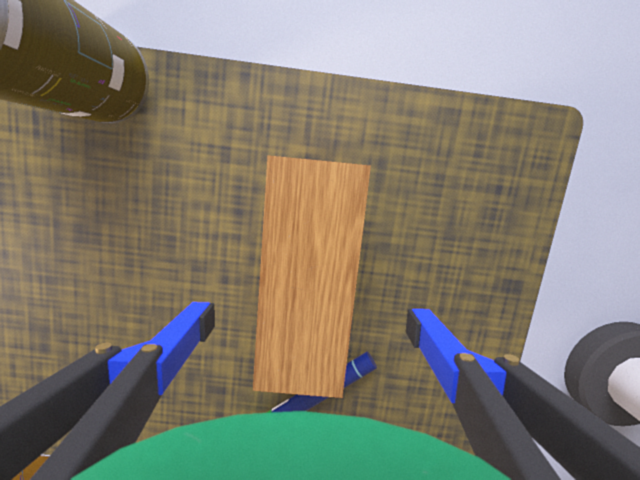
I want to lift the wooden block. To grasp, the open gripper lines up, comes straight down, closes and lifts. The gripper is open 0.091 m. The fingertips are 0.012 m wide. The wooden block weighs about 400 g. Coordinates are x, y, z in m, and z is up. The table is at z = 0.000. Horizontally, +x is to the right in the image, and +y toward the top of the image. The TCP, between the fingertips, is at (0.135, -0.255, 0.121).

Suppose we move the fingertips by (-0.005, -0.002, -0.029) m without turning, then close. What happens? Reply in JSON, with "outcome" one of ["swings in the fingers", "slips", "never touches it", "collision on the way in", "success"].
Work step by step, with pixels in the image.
Open fingertips: (222, 296) and (384, 301)
Their height above the table: 0.092 m
Way in: clear.
Between the pads: nothing. They close 0.006 m short of it.
Answer: {"outcome": "never touches it"}

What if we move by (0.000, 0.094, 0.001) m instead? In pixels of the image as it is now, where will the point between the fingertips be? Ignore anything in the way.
(309, 108)

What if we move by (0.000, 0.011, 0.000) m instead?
(310, 295)

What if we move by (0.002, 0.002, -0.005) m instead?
(314, 308)

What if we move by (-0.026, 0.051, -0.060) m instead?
(271, 199)
